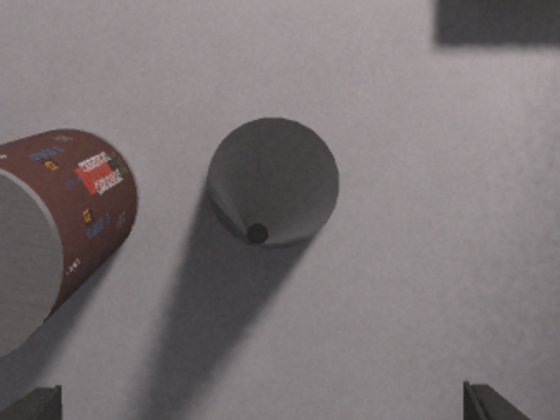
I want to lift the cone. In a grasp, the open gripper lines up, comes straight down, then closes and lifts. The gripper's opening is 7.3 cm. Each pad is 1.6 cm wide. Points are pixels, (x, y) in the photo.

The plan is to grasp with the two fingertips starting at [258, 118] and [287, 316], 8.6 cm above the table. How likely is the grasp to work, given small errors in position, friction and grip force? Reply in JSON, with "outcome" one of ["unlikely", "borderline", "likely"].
{"outcome": "likely"}
